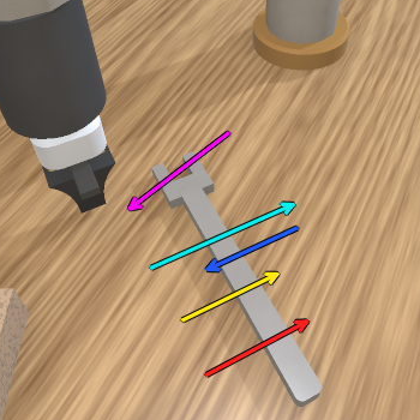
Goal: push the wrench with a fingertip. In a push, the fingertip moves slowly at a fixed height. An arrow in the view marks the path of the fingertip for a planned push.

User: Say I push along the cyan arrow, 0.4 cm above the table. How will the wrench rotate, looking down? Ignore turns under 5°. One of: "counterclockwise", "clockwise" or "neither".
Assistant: clockwise
